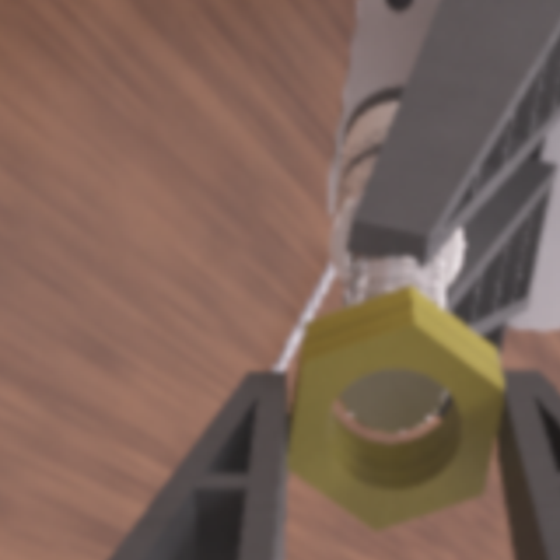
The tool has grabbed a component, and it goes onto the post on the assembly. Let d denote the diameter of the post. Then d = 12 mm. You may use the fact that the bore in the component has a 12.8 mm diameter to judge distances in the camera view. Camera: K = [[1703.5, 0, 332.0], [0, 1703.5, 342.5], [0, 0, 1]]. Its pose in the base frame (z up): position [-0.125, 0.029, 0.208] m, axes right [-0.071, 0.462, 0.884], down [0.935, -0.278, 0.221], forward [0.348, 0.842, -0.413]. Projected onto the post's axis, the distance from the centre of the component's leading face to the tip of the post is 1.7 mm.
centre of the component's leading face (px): (391, 385)
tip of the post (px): (391, 382)
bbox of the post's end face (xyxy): [334, 328, 448, 434]
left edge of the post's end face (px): (334, 380)
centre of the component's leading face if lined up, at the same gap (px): (391, 388)
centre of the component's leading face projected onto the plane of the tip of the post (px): (391, 378)
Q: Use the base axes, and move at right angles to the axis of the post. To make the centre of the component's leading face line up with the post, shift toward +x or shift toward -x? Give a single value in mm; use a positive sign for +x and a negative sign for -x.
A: 0.4
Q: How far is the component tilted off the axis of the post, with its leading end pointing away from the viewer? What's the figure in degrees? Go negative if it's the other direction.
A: -3
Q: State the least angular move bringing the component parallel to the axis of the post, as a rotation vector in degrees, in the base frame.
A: [3, -1, -3]
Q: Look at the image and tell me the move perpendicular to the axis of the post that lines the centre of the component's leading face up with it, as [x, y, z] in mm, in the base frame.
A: [0.4, 0.0, 0.0]
